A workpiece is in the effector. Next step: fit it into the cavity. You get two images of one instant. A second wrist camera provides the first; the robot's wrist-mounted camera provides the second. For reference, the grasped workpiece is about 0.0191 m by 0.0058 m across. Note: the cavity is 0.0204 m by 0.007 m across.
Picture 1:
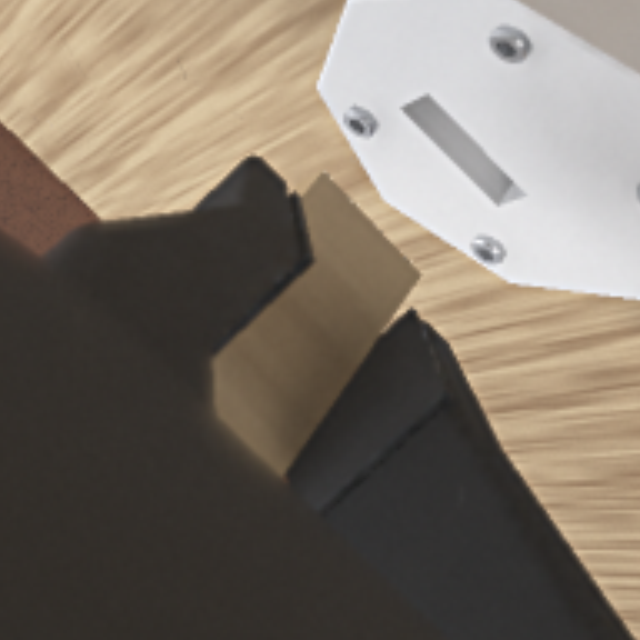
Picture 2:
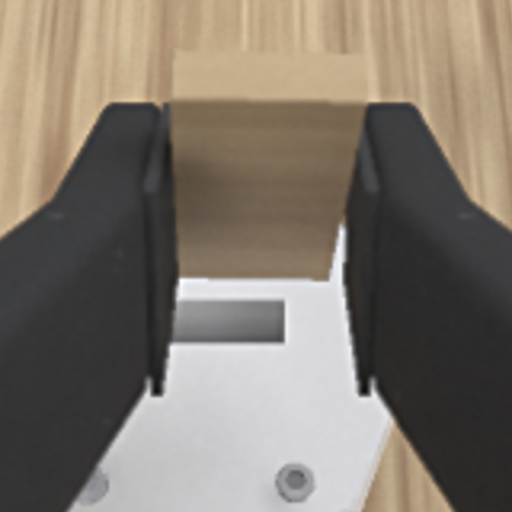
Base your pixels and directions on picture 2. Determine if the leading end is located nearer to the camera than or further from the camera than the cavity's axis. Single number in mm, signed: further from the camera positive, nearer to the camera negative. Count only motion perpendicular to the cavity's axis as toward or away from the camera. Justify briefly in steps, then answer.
Picture 2: leading end at [254, 259], cavity at [213, 321]
Picture 1: leading end at [361, 226], cavity at [463, 151]
Let g be the gap along the axis, d the offset away from picture 2's camera, and s the offset to the right in picture 2
s ≈ 5.9 mm
In picture 2 it looks 7.4 mm out along the axis: 0.41 g + 0.91 d - 0.04 s = 7.4
In picture 1 it looks 15.7 mm out along the axis: 0.82 g + 0.55 d - 0.17 s = 15.7
Solving: g = 21.1 mm, d = -1.1 mm
Final answer: -1.1
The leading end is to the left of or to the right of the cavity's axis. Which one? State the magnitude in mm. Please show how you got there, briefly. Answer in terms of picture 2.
Leading end at [254, 259], cavity at [213, 321]
Gap along the axis ≈ 21.0 mm
Pushed straight in, it lands at [254, 326]
Its miss has a component of 41.5 px to the right
Scale that way ≈ 7.03 px/mm
Offset = 41.5 / 7.03 = 5.9 mm
Final answer: Right, 5.9 mm
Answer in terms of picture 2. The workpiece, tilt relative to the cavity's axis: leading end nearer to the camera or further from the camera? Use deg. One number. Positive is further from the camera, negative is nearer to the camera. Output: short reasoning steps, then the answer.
If it were straight, the workpiece would be seen about 27° from end-on
It's seen about 24° from end-on
Its tail end leans 27 - 24 = 3° nearer to the camera, so its leading end points further from the camera
Final answer: 3
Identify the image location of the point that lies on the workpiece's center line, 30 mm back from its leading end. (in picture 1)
[233, 396]
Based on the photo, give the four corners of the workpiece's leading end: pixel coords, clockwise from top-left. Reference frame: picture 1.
[301, 180], [324, 168], [422, 273], [397, 282]
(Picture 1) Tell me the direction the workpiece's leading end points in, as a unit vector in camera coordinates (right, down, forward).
[0.57, -0.60, 0.56]
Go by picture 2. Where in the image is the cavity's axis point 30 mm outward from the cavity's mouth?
[205, 221]
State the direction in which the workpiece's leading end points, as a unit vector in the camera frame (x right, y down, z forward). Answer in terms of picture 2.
[-0.04, 0.47, 0.88]
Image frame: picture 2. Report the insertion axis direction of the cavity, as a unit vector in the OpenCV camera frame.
[0.00, 0.51, 0.86]
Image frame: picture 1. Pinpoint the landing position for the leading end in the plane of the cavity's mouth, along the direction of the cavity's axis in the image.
[437, 120]
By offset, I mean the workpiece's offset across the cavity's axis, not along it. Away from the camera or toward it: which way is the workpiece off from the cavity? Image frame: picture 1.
toward
